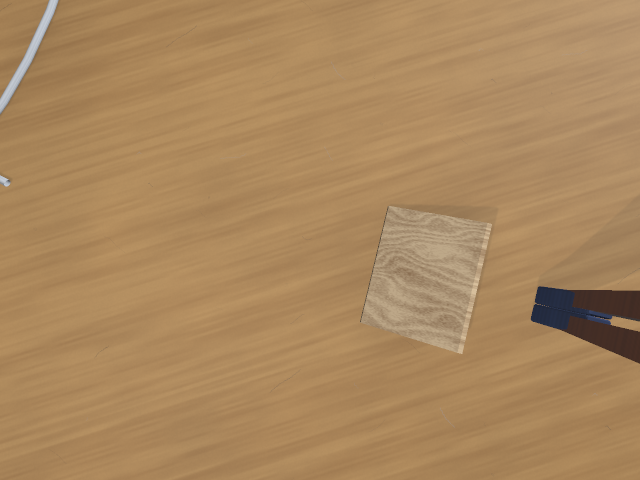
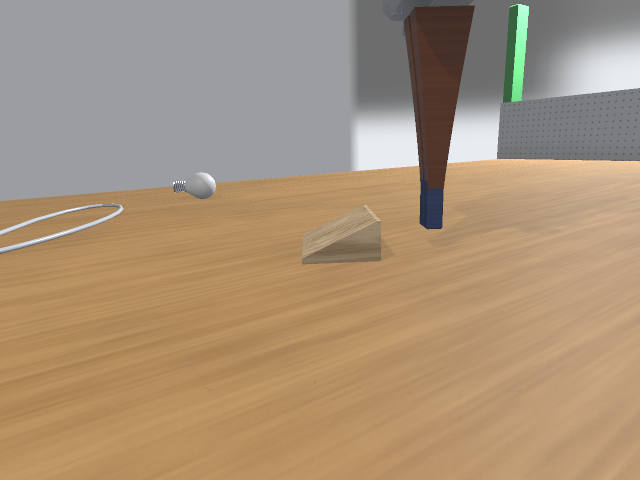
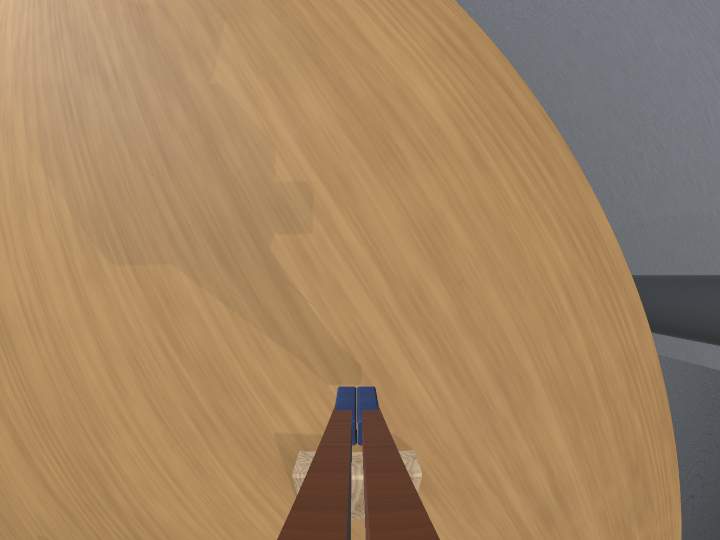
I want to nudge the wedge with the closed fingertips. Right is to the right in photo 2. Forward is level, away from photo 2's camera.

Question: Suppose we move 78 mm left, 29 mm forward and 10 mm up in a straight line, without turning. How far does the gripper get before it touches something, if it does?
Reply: About 32 mm
